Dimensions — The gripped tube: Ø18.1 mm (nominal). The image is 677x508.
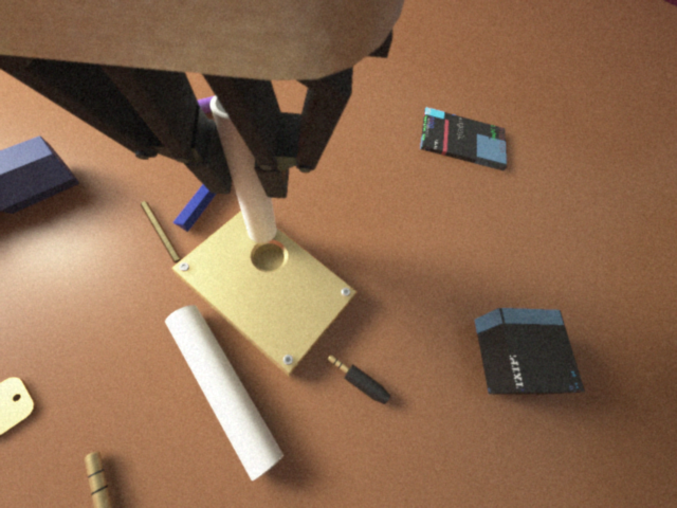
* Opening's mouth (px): x=269, y=255
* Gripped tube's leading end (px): x=262, y=231
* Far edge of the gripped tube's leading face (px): x=261, y=219
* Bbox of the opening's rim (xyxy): [253, 242, 284, 269]
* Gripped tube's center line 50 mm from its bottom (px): x=250, y=178
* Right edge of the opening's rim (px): x=284, y=253
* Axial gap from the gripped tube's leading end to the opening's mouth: 1.9 mm
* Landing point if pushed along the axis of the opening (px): x=262, y=232
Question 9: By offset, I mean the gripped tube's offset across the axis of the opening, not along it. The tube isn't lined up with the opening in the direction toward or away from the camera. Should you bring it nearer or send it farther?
Nearer
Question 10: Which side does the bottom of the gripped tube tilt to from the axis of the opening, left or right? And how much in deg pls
Right, 3.0 deg
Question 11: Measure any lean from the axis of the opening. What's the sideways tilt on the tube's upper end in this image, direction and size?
Left, 3.0°
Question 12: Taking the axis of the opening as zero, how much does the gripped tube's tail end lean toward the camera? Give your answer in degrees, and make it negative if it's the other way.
-4.2
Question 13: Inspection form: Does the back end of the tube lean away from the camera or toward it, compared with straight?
The back end leans 4.2° away from the camera.
